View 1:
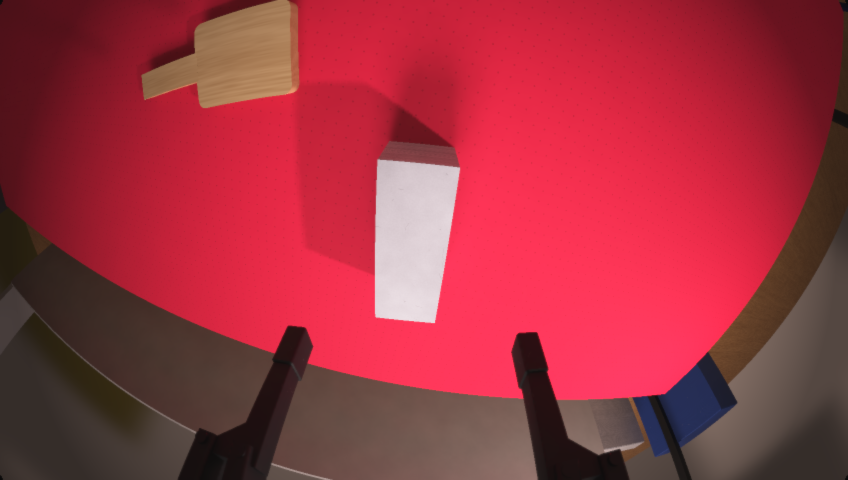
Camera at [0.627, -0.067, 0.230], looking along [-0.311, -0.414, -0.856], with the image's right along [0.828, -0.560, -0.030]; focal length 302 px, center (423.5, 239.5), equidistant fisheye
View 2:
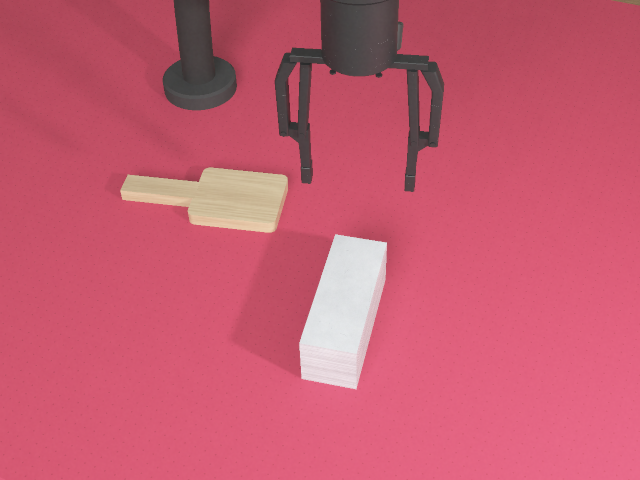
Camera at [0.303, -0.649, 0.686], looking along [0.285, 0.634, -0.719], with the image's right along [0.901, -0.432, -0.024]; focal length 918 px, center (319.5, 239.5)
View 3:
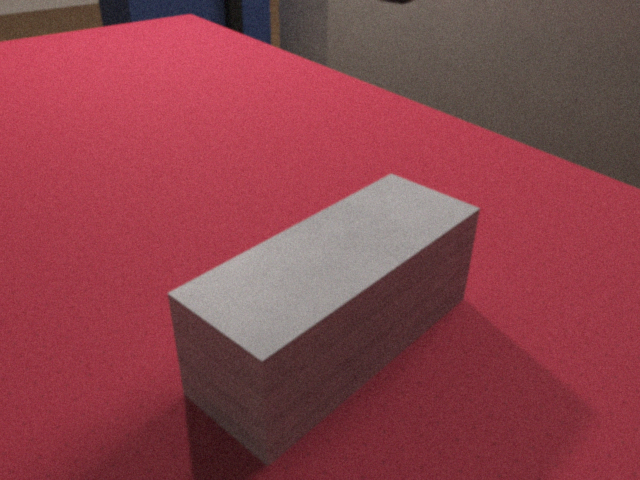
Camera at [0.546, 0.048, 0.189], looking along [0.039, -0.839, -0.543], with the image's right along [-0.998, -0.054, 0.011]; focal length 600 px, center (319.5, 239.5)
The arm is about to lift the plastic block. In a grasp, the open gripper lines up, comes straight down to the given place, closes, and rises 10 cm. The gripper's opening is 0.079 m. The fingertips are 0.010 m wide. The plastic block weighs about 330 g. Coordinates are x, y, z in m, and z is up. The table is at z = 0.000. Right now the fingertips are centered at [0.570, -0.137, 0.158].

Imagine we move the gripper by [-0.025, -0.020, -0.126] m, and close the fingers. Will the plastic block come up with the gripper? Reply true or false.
true

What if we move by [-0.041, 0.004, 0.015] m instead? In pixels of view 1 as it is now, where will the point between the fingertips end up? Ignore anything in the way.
[320, 394]

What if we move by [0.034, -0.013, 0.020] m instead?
[516, 375]

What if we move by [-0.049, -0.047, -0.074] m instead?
[399, 321]

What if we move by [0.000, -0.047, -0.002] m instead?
[468, 392]

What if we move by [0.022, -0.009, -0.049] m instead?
[462, 258]

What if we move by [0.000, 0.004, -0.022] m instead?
[407, 298]

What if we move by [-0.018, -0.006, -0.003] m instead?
[382, 358]

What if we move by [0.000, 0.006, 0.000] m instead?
[399, 335]
